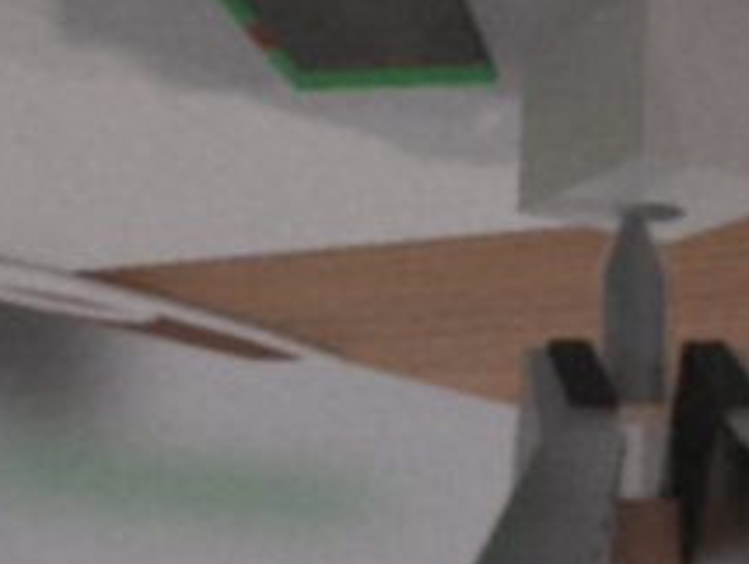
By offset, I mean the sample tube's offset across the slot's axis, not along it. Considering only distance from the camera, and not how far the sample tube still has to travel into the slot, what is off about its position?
It is too close to the camera
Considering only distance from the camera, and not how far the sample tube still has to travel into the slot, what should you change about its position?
Move it farther from the camera
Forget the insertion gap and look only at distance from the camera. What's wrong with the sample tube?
Too close to the camera.
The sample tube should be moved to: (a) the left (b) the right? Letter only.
b
